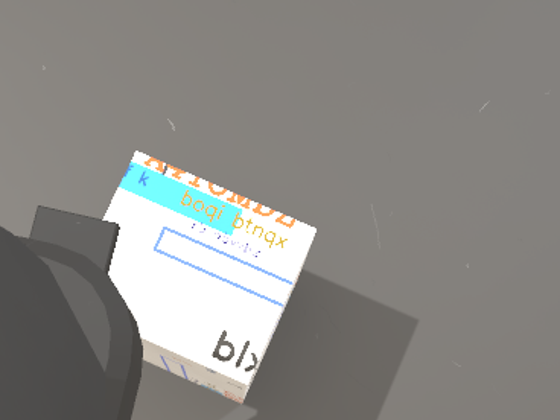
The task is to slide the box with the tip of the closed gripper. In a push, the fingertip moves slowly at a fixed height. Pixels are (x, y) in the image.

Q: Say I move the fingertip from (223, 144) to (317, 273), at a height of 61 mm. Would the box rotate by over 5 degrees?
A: Yes.
